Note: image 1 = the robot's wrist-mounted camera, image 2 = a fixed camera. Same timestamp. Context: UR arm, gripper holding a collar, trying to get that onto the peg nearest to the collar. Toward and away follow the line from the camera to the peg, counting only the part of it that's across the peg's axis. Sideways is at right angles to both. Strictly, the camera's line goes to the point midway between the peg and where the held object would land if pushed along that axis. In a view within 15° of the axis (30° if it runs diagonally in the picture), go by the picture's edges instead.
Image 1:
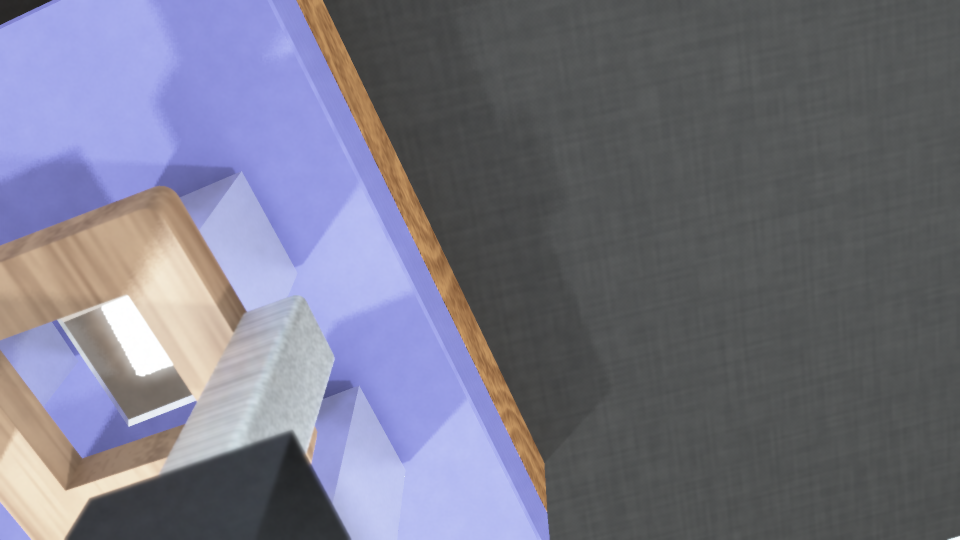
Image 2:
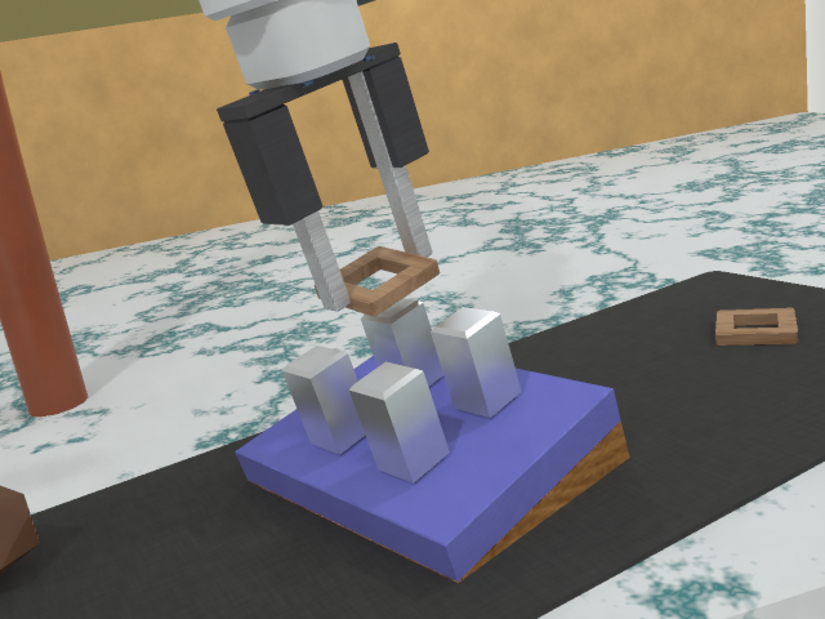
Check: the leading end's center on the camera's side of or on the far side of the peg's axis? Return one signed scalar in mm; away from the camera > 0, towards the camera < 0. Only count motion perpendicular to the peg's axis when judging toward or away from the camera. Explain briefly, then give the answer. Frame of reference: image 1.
Image 1: leading end at (110, 368), peg at (149, 351)
Image 2: leading end at (378, 285), peg at (390, 307)
Let g be the gap along the axis, d the offset away from image 1's camera, and s the offset to the right in image 1
s ≈ -3.2 mm
In image 1 it looks 4.7 mm out along the axis: 0.55 g + 0.83 d + 0.02 s = 4.7
In image 2 it looks 11.7 mm out along the axis: 0.93 g - 0.34 d - 0.15 s = 11.7
Solving: g = 11.4 mm, d = -1.8 mm
So: -1.8

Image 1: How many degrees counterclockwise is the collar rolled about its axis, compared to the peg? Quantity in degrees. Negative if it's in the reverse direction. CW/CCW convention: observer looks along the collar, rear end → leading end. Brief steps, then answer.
Across its leading end, its midline runs from (19, 237) to (189, 481)
Matched to the peg, that would run from (14, 239) to (193, 479)
So it's rolled about 2° clockwise
So: -2

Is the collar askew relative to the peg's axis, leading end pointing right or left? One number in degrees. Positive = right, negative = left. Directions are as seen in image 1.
-4

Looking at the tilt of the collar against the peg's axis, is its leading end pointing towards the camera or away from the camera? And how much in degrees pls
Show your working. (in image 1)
Leading end at (110, 368)
10 mm back along its center line: (87, 411)
If it were straight, that would be at (84, 405)
The difference has a component of 4.2 px away from the camera
At about 6.26 px/mm, that's 4.2 / 6.26 = 0.7 mm
Its rear end leans asin(0.7 / 10) = 4° that way, so its leading end points towards the camera
So: towards, 4 degrees
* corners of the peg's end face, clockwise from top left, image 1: (63, 322), (171, 278), (232, 379), (128, 419)
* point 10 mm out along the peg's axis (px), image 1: (127, 384)
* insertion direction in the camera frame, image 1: [0.00, -0.40, 0.92]
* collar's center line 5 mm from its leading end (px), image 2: (376, 276)
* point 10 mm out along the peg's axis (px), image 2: (384, 289)
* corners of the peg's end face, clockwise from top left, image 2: (364, 314), (391, 296), (416, 300), (389, 318)
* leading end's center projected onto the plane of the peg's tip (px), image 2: (385, 306)
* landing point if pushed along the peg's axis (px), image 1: (136, 331)

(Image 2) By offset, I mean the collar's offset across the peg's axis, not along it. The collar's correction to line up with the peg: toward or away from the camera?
Toward

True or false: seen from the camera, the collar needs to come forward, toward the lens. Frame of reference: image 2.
True
